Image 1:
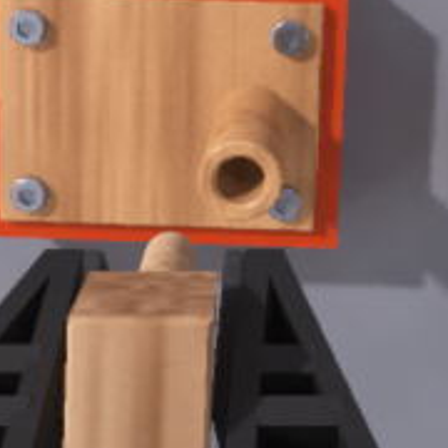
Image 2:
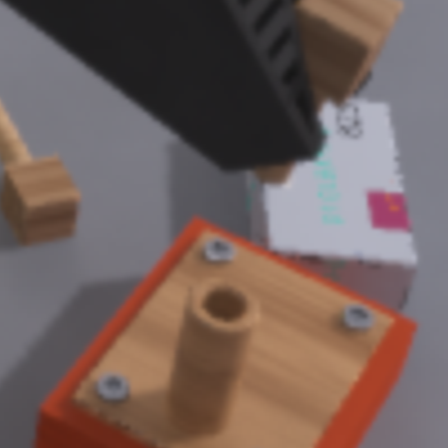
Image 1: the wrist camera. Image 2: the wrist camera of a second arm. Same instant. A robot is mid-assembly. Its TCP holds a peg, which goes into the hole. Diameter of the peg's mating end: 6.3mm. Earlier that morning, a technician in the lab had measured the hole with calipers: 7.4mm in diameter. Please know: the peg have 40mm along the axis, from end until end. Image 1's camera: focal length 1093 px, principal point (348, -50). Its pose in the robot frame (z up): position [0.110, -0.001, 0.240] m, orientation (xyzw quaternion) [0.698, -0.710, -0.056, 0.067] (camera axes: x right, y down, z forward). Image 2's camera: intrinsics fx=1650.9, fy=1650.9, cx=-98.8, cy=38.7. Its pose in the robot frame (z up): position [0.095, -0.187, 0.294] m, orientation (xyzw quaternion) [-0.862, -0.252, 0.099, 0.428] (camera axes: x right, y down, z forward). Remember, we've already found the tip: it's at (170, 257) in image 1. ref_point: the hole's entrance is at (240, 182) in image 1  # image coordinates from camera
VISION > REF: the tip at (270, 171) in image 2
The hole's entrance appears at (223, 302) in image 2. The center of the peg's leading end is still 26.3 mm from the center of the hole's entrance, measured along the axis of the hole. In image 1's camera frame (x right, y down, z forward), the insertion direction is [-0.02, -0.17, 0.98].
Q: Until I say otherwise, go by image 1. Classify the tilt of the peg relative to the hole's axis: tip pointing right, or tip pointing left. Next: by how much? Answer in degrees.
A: 1.8° left

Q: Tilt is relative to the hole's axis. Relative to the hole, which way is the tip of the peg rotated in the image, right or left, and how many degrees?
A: Left, 1.8 degrees
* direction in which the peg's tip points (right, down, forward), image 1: [-0.09, -0.02, 1.00]
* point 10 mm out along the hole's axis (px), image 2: (233, 261)

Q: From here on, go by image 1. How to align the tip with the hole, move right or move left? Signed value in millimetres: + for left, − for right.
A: -6.4

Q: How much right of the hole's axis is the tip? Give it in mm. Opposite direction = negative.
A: -6.4
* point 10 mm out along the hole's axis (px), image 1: (234, 209)
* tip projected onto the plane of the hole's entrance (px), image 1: (196, 176)
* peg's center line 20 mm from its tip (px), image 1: (157, 313)
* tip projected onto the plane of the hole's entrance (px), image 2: (243, 282)

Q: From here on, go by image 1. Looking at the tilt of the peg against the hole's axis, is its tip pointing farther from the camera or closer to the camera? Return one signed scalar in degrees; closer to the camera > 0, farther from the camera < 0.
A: -9.9

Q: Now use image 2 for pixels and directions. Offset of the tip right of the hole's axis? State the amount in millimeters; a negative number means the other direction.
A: 2.4
